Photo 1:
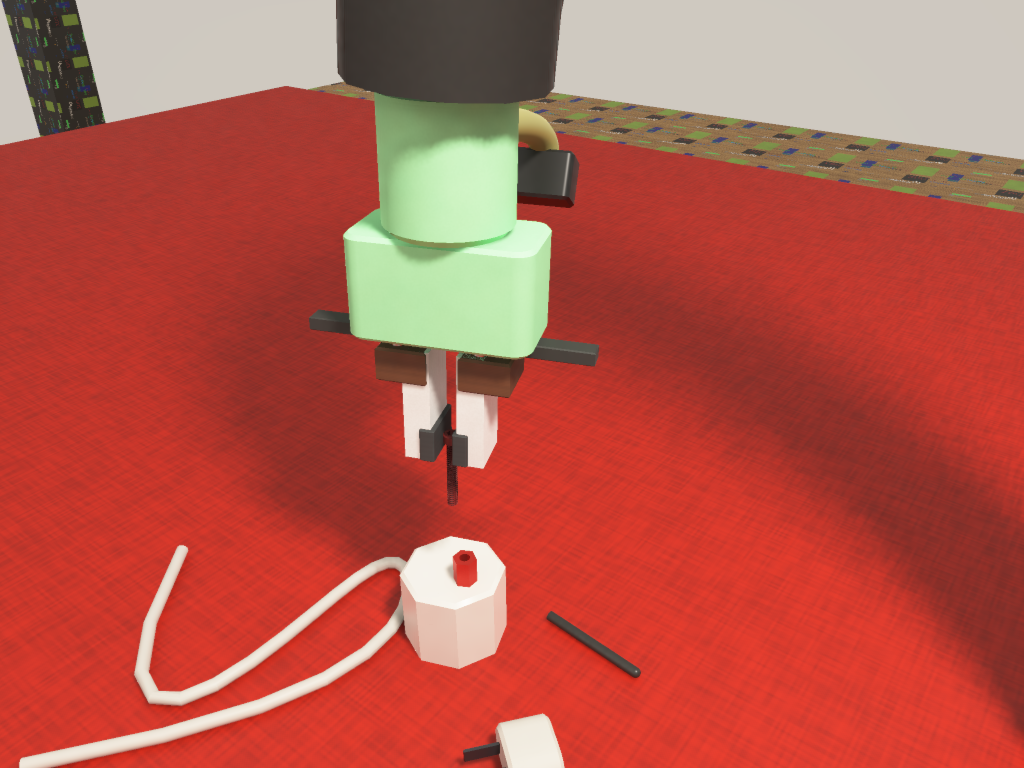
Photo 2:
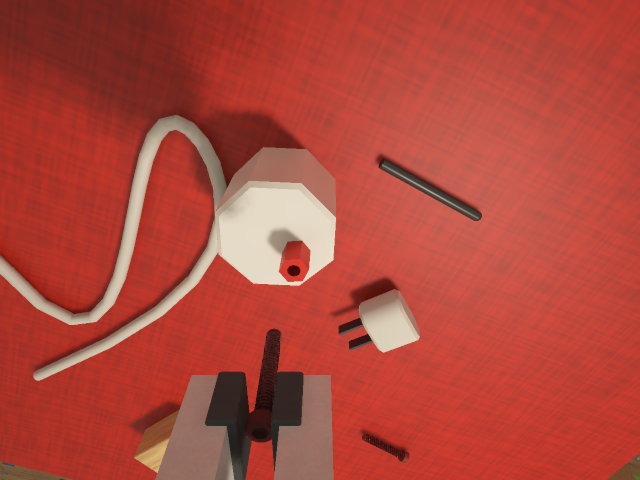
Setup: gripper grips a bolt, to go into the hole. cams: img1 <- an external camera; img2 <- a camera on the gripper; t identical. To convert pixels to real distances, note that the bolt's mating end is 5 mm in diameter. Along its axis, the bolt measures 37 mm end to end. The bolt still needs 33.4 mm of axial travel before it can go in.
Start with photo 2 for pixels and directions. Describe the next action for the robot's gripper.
Tilt the bolt's back end 2 deg away from the camera, pivoting on its tip. Shift the bolt 3.4 mm right and 2.4 mm towards the camera. Then slide it straight in.
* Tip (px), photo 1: (452, 503)
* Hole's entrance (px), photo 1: (464, 557)
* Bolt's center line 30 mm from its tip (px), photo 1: (451, 447)
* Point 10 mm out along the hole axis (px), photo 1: (463, 541)
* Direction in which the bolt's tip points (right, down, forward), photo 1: [-0.02, 0.88, 0.47]
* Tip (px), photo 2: (274, 334)
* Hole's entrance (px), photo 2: (293, 270)
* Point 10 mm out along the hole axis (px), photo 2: (291, 286)
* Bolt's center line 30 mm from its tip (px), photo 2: (263, 409)
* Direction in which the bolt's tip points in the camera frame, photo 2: [0.00, -0.46, 0.89]
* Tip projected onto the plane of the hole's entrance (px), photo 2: (284, 274)
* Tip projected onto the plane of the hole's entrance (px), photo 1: (455, 558)
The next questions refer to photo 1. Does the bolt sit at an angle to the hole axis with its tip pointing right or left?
Left
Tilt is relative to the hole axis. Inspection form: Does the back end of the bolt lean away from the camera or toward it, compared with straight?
The back end leans 2° away from the camera.
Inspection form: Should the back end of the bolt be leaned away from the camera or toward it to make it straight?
The back end should be leaned 2° toward the camera.
